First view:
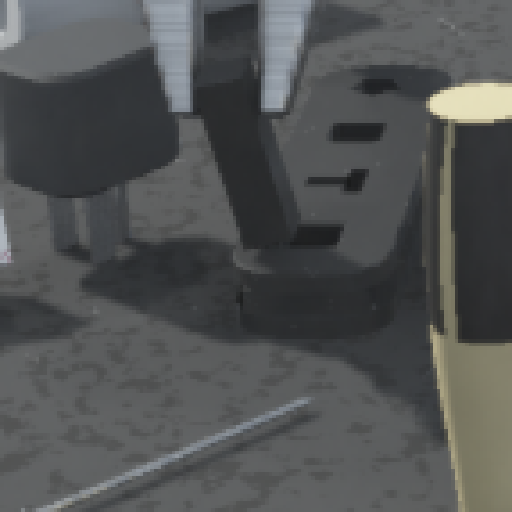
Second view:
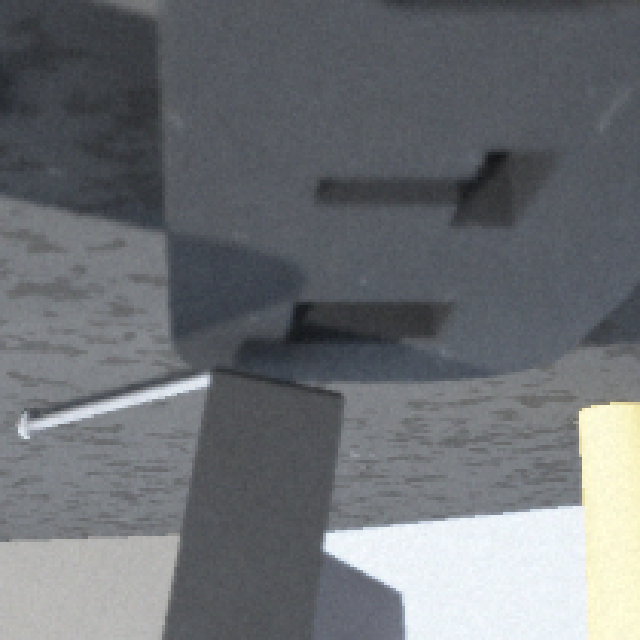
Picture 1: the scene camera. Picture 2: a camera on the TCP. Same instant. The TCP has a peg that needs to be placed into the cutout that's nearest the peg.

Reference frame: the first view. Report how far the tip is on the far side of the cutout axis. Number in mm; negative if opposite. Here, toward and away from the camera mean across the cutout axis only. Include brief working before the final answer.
The first view: tip at [273, 234], cutout at [313, 234]
The second view: tip at [275, 387], cutout at [368, 323]
Let g be the gap along the axis, d the offset away from the first view's camera, and s the offset to the right in the first view
s ≈ -8.2 mm
In the first view it looks 0.5 mm out along the axis: 0.93 g + 0.38 d = 0.5
In the second view it looks 4.7 mm out along the axis: 0.97 g - 0.25 d - 0.02 s = 4.7
Solving: g = 3.1 mm, d = -6.2 mm
Answer: -6.2

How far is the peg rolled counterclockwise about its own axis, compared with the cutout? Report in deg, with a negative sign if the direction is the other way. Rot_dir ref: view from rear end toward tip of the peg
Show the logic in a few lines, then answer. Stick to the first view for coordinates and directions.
Across its tip, its midline runs from [251, 239] to [295, 230]
Matched to the cutout, that would run from [251, 239] to [295, 230]
So it's rolled about 0°
Answer: 0
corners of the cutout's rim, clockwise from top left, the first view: [289, 222], [345, 223], [336, 245], [279, 245]
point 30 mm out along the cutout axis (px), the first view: [303, 96]
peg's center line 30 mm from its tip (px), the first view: [231, 104]
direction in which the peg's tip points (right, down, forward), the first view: [0.27, 0.82, 0.51]
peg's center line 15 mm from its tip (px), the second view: [241, 591]
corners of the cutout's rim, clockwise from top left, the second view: [296, 302], [460, 302], [434, 343], [285, 343]
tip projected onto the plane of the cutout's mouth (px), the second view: [274, 348]
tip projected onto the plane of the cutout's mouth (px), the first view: [274, 248]

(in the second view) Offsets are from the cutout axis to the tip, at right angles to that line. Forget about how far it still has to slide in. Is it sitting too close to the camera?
No

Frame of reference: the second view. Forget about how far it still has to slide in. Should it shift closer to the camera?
Yes
